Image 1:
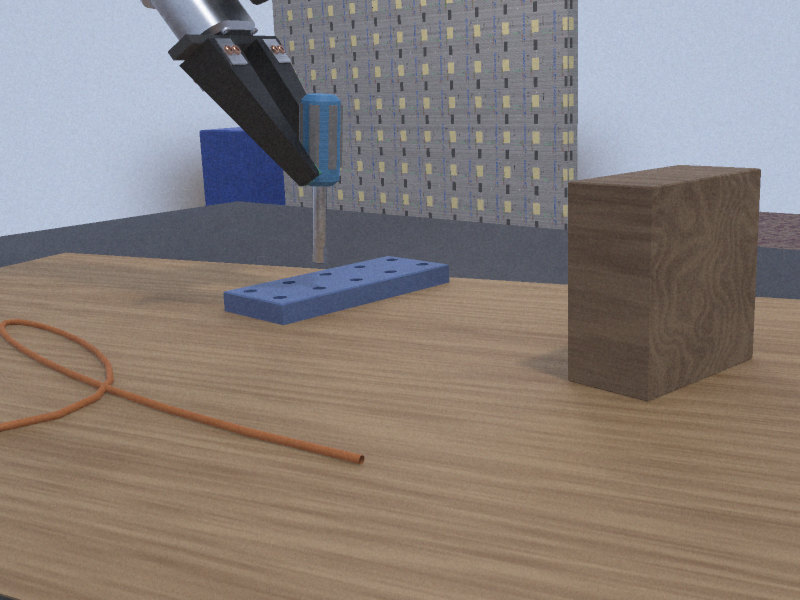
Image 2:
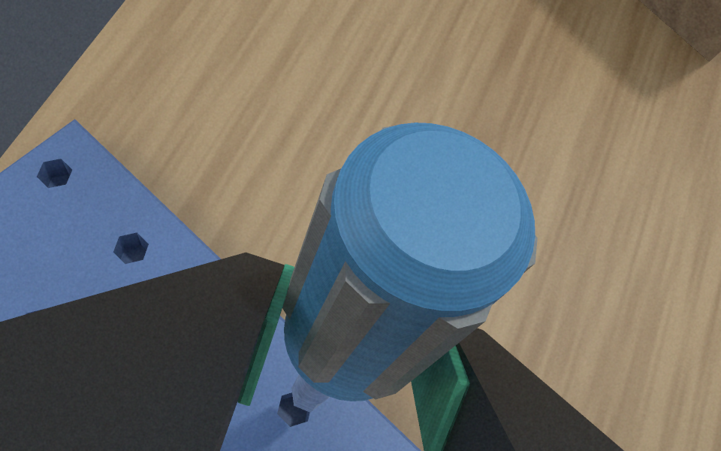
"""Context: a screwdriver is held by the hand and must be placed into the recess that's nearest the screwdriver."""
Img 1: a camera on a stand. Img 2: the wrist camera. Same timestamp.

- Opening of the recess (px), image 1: [319, 288]
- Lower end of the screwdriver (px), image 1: [319, 262]
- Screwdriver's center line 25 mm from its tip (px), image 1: [320, 219]
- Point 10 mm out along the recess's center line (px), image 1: [318, 271]
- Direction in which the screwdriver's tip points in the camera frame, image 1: [-0.03, 0.96, 0.27]
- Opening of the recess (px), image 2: [294, 408]
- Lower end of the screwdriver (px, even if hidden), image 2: [307, 394]
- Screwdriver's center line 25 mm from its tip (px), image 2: [326, 367]
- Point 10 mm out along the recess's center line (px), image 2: [298, 403]
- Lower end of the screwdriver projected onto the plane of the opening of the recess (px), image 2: [300, 403]
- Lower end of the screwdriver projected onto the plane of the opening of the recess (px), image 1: [321, 288]

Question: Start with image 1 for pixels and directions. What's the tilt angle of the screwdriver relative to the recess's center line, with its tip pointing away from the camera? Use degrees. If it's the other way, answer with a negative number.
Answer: 3

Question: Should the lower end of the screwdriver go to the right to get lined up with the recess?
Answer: No

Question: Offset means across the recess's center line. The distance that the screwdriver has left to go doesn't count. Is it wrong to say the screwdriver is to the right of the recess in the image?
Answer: No

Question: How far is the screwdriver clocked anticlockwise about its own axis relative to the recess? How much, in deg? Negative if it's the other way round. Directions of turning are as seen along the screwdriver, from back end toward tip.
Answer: 21

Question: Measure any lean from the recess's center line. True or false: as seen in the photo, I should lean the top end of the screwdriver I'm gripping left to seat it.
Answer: True

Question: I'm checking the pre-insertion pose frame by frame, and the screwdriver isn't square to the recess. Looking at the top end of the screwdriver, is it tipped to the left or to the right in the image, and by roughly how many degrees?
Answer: To the right, about 4°

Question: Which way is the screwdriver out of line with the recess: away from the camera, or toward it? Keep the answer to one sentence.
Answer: It is out of line toward the camera.

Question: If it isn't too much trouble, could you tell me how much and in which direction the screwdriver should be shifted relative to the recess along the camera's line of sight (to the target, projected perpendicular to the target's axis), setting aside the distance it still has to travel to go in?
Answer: 2 mm away from the camera
